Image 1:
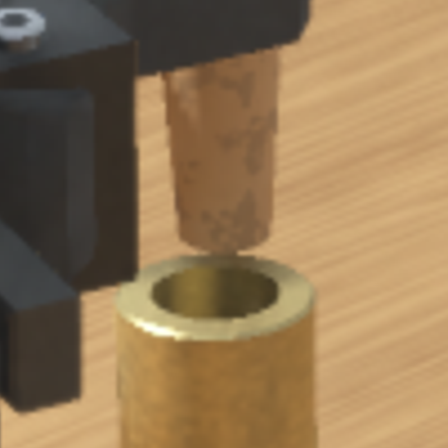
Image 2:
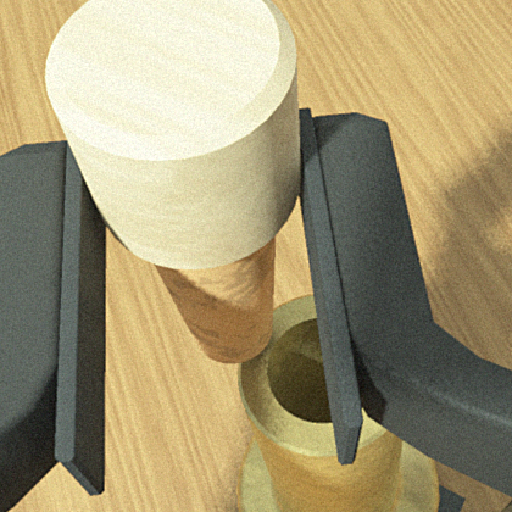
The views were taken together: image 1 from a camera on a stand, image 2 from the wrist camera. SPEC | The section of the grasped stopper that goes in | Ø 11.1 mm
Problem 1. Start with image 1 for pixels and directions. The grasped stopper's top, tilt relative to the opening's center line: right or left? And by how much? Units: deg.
0 deg

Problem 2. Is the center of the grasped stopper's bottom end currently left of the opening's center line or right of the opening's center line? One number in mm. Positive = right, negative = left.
1.0

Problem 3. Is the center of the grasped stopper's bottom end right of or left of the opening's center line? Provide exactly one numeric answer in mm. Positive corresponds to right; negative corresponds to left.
1.0

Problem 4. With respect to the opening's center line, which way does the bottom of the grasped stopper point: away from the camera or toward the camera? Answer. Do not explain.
Away

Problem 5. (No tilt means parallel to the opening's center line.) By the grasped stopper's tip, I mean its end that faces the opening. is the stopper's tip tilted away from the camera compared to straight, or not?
yes

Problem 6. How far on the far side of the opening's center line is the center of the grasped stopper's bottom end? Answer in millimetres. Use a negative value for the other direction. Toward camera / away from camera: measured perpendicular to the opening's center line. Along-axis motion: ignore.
10.4

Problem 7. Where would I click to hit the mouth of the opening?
[215, 292]

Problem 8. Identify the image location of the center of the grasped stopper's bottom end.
[224, 231]

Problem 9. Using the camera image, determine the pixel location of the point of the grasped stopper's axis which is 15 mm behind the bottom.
[220, 76]

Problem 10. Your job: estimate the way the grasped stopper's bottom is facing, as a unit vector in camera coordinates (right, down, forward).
[0.02, 0.79, 0.61]

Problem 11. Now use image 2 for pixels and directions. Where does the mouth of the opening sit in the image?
[322, 368]

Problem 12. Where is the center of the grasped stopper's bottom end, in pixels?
[232, 325]

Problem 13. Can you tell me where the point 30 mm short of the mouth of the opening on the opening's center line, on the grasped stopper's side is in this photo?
[303, 209]

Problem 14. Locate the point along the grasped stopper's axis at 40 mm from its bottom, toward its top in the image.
[174, 70]

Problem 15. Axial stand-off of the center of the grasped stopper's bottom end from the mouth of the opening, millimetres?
1.3 mm

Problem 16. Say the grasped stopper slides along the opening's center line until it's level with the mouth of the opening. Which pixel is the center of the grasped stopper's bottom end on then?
[234, 331]

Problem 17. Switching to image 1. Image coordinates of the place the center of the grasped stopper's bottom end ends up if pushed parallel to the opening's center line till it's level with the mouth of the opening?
[225, 244]

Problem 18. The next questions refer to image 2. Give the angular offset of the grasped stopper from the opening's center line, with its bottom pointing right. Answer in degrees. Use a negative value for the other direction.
-2

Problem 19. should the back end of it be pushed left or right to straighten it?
left
